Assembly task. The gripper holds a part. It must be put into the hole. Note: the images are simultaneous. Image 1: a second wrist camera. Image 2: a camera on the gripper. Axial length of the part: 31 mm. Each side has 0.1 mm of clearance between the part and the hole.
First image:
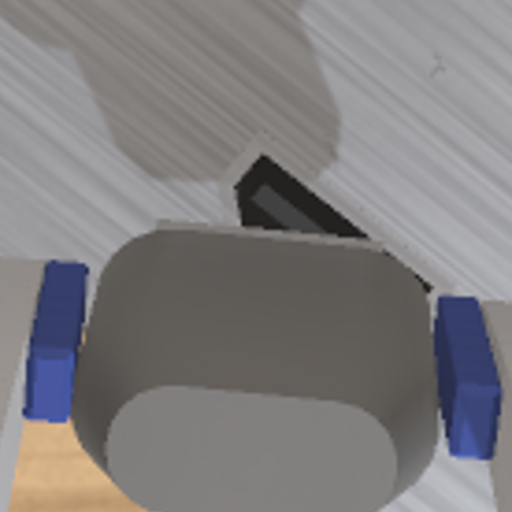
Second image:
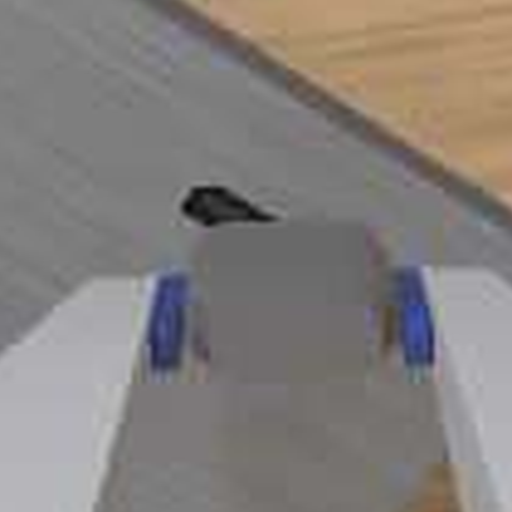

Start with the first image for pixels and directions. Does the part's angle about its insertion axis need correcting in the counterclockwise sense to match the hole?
No.

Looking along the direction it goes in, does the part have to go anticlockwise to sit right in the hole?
No

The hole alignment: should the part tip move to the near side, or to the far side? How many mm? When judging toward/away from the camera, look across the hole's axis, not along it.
0.8 mm to the far side

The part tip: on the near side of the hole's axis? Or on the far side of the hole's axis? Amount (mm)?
0.8 mm to the near side

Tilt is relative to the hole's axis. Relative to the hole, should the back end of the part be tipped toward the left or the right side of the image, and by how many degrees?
Toward the right side, 2 degrees

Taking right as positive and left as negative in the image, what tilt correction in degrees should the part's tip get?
-2°
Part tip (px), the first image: (267, 262)
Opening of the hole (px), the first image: (325, 248)
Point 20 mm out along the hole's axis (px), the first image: (336, 353)
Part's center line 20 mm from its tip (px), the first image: (257, 380)
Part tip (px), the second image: (282, 241)
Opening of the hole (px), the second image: (246, 227)
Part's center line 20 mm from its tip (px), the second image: (291, 301)
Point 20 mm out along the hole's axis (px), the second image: (243, 287)
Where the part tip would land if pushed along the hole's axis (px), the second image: (282, 228)
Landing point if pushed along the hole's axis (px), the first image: (266, 239)

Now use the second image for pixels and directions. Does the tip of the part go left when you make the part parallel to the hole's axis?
No
